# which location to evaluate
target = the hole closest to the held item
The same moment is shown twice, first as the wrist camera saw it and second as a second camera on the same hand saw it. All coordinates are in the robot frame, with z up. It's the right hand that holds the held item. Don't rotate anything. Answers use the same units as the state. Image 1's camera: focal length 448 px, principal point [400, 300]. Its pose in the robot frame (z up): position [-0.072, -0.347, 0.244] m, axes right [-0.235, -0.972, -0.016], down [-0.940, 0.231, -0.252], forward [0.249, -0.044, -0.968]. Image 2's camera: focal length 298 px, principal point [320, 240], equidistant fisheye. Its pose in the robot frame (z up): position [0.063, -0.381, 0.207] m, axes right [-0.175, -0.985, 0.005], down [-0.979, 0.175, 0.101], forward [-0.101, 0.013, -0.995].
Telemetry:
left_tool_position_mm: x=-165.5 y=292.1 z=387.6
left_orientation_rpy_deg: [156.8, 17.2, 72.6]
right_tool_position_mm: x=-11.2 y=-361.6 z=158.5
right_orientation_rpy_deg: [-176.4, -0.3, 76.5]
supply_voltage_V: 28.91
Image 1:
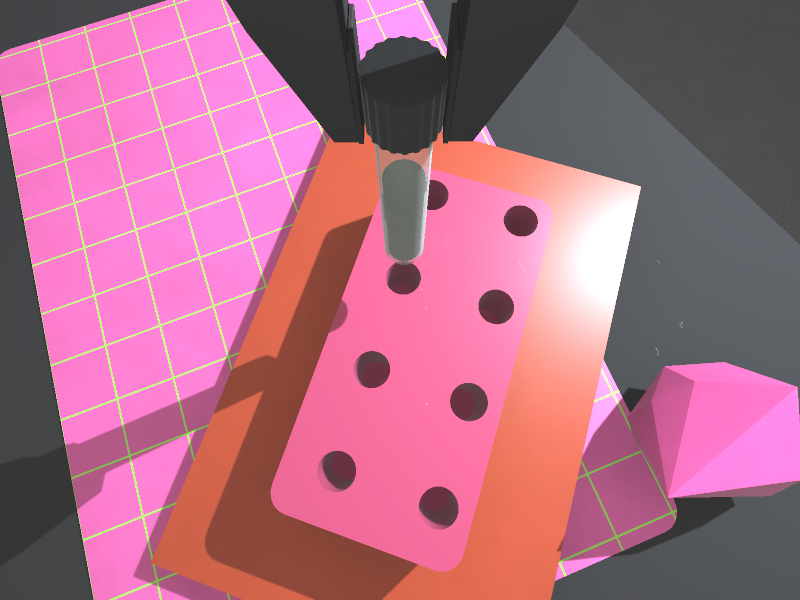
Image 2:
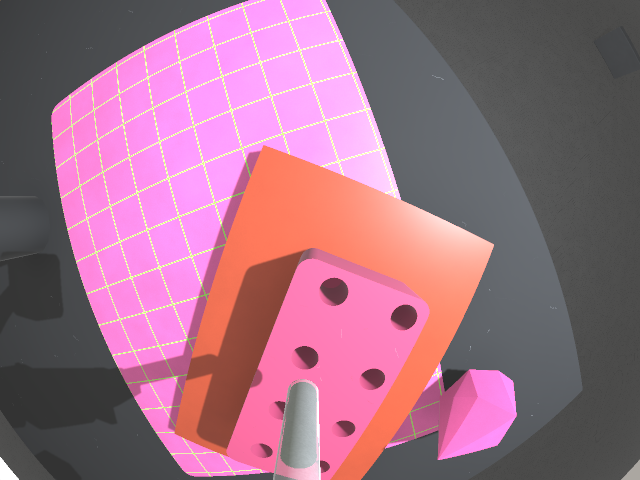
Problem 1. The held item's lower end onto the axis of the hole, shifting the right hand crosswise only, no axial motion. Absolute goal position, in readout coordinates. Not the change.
x=-11.8 y=-360.9 z=158.5

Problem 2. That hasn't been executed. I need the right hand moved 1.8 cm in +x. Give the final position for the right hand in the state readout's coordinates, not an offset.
x=6.8 y=-361.6 z=158.5
